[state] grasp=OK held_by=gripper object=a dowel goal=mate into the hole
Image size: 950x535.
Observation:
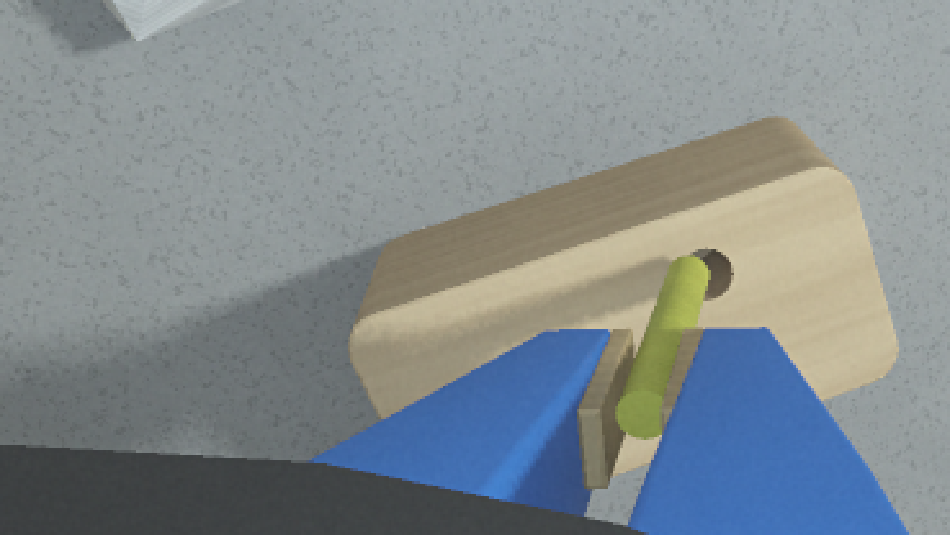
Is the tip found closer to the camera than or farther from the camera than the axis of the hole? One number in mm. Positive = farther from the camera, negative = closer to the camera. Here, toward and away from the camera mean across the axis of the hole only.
-2.2

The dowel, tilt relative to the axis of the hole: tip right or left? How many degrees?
12 degrees right

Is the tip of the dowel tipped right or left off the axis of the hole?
right
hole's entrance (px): [705, 274]
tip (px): [688, 274]
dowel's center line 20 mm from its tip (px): [670, 329]
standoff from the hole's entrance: 3.6 mm
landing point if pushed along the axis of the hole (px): [685, 266]
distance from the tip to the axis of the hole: 3.1 mm
